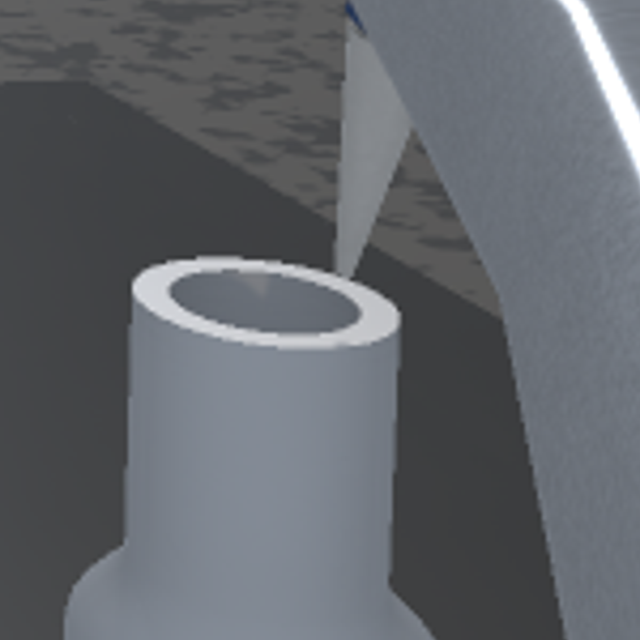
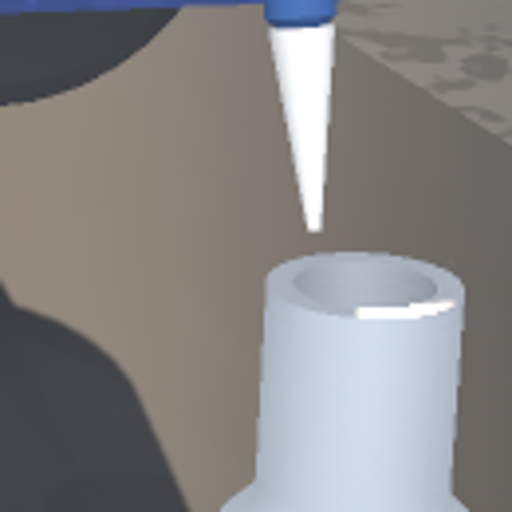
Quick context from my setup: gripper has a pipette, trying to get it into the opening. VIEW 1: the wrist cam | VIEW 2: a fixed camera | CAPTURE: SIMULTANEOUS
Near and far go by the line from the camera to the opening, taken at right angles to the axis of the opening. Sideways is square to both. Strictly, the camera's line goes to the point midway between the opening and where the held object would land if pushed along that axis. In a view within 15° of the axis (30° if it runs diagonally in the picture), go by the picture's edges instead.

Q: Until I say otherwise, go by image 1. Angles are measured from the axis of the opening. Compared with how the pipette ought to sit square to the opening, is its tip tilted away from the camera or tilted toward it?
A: Away from the camera

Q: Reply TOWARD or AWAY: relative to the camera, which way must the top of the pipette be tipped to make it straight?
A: AWAY

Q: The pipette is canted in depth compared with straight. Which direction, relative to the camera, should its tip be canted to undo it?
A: Toward the camera

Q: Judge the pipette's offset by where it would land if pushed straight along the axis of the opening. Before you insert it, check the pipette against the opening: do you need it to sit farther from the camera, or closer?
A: Farther

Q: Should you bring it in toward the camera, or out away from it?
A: Out away from it

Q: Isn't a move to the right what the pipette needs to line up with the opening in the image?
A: No

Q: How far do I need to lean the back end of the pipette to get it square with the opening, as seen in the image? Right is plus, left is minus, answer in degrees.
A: -8°

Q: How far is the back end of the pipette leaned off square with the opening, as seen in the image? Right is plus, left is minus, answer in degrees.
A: 8°
